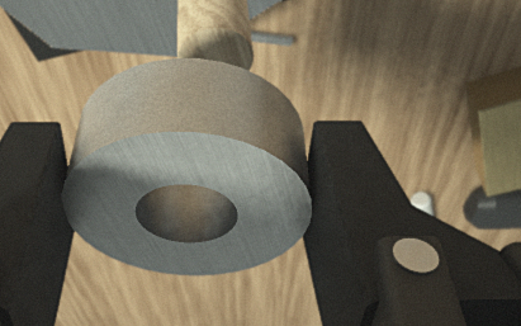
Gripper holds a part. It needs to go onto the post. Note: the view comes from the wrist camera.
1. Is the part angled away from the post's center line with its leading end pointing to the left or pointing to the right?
right

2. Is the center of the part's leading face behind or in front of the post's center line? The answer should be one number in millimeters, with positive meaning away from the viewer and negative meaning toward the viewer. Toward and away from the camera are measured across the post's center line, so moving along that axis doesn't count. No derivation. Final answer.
-0.4

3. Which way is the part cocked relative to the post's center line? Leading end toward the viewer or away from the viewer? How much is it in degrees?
0°
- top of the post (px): (215, 59)
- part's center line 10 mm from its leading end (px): (188, 193)
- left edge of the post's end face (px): (177, 60)
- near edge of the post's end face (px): (215, 28)
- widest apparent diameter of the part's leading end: 225 px
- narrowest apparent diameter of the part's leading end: 150 px
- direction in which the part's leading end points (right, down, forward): [0.04, -0.76, 0.65]
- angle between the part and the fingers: 11°
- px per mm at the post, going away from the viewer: 4.1
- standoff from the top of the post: 21.1 mm
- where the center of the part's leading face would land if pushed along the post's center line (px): (190, 58)
